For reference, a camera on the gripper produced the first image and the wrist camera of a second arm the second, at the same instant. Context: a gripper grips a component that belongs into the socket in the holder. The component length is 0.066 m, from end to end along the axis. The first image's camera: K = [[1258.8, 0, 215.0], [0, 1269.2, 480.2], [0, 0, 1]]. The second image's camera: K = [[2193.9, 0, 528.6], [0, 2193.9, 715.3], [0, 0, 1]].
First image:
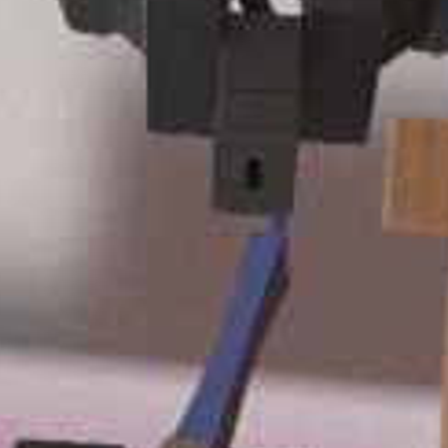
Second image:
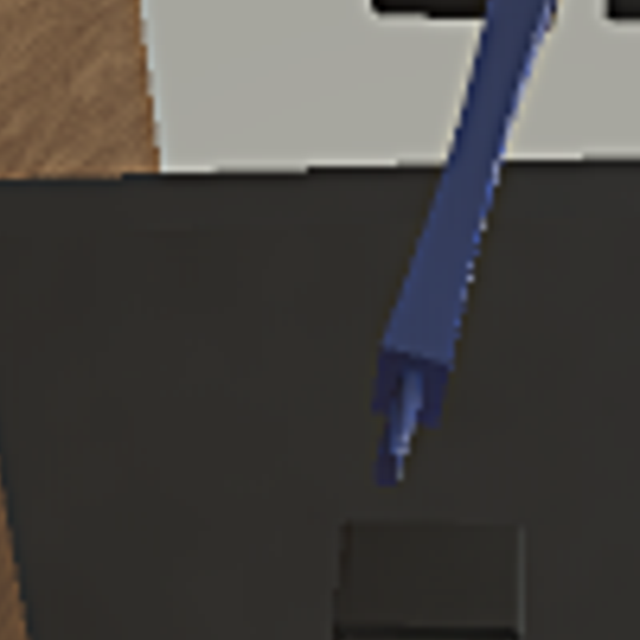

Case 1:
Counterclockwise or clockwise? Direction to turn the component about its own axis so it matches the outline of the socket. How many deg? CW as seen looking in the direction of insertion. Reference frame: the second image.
Hard to tell from this view: probably between 24.0° clockwise and 8.0° counterclockwise. I'd look again from closer, or from another side.
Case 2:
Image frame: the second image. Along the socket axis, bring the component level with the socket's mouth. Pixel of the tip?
[377, 588]
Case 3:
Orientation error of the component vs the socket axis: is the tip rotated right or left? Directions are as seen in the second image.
Left
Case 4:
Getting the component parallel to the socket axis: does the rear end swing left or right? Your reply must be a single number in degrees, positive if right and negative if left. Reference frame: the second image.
-9.9
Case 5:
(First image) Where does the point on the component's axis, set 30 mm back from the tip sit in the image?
[219, 400]
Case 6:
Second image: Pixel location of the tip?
[386, 469]
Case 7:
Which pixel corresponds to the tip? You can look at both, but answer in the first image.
[280, 226]
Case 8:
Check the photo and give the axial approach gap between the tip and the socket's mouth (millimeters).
8.8 mm
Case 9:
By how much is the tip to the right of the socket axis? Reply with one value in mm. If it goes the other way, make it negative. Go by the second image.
-3.5
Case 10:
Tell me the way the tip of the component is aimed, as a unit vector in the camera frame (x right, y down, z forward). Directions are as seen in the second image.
[-0.21, 0.88, -0.43]
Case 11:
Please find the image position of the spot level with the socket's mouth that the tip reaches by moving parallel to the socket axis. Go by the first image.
[282, 176]
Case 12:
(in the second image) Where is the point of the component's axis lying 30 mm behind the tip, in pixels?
[494, 91]
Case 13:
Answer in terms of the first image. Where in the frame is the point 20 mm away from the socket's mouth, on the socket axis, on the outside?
[246, 295]
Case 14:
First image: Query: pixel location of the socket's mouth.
[254, 175]
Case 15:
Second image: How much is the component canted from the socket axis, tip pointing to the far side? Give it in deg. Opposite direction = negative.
+7.5
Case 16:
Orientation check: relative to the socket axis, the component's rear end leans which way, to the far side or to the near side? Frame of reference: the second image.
Near side
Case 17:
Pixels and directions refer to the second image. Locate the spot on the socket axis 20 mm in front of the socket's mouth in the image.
[452, 332]
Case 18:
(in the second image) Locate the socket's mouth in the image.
[437, 591]
